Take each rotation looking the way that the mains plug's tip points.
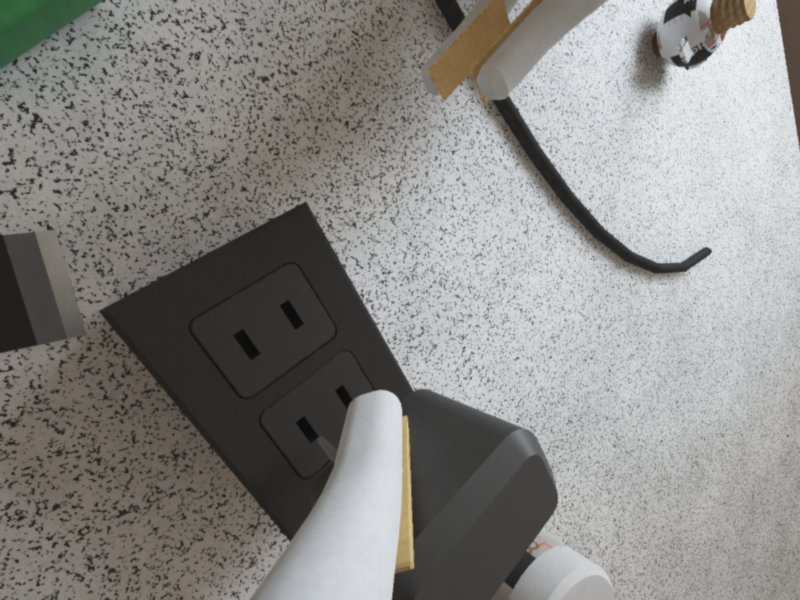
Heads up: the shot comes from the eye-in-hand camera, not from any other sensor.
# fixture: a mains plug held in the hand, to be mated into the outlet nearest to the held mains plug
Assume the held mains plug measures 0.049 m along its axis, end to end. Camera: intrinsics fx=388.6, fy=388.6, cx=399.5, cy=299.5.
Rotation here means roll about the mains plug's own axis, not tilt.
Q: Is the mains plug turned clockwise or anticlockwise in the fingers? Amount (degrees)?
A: 10 degrees anticlockwise
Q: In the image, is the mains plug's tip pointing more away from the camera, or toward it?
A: Away
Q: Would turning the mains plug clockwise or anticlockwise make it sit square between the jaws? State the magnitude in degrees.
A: 10 degrees clockwise
